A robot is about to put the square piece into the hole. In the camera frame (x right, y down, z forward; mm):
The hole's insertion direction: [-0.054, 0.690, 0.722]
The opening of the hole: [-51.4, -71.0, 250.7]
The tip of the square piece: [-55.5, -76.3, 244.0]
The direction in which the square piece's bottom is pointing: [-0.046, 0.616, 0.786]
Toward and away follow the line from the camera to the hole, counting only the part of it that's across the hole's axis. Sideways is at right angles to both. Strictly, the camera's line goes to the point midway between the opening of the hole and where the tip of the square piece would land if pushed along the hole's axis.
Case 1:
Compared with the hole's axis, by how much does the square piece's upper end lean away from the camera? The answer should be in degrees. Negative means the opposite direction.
-5.4

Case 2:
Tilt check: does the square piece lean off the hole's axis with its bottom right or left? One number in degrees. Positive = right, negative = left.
1.6

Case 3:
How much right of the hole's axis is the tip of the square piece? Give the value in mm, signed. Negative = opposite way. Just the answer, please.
-5
